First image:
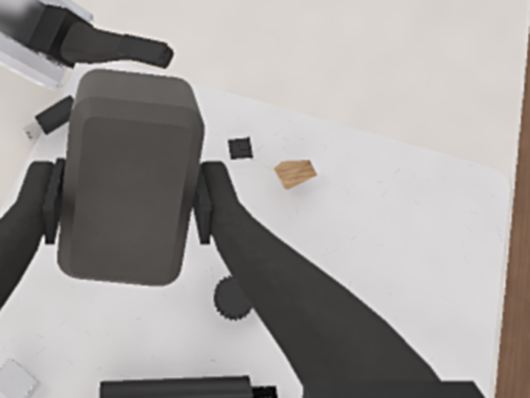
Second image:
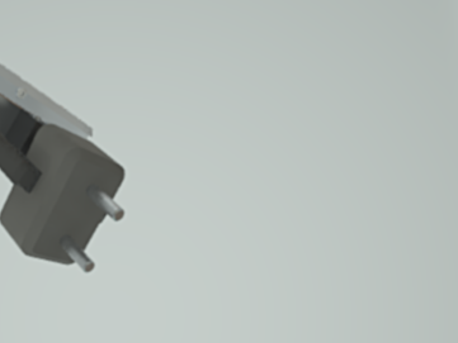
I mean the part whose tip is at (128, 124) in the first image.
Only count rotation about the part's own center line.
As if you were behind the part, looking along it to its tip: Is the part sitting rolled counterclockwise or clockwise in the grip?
clockwise
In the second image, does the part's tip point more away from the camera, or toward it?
toward
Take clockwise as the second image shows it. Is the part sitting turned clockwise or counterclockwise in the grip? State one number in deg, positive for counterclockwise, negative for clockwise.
6.7
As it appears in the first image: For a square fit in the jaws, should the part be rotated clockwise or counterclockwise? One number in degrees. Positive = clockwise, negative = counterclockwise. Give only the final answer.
-6.7
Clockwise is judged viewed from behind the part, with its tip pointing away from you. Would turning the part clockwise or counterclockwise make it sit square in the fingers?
counterclockwise
